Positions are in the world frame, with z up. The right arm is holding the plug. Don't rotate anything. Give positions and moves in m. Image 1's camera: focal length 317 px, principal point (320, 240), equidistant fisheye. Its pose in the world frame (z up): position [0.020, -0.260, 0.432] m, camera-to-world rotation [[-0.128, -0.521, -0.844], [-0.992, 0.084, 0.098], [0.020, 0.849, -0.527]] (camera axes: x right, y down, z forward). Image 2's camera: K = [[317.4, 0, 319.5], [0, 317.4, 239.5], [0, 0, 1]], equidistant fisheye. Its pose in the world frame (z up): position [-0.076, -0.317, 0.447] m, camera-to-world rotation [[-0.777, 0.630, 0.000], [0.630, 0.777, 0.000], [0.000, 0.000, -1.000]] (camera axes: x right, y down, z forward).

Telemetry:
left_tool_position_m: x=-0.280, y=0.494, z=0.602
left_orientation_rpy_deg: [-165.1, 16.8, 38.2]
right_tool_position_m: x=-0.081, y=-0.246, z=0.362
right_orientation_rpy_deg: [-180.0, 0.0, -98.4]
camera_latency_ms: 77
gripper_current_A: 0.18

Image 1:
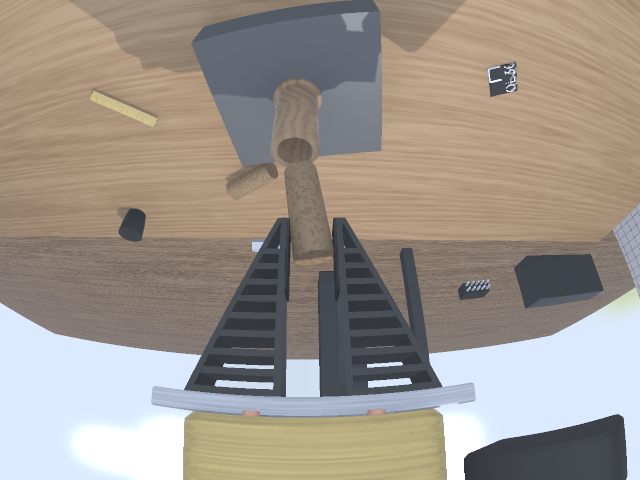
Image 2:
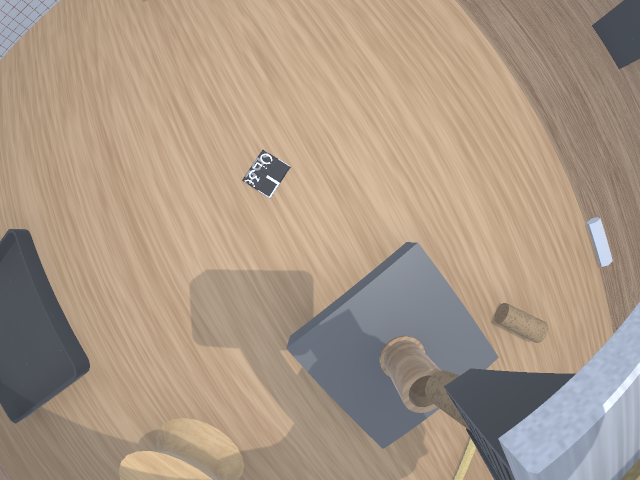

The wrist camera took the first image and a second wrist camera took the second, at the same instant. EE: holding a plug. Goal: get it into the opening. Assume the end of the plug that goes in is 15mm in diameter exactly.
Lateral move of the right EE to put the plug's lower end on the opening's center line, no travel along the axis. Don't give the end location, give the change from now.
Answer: x=0.006, y=0.002, z=0.000
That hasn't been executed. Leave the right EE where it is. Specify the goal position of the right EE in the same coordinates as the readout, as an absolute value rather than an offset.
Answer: x=-0.081, y=-0.246, z=0.362
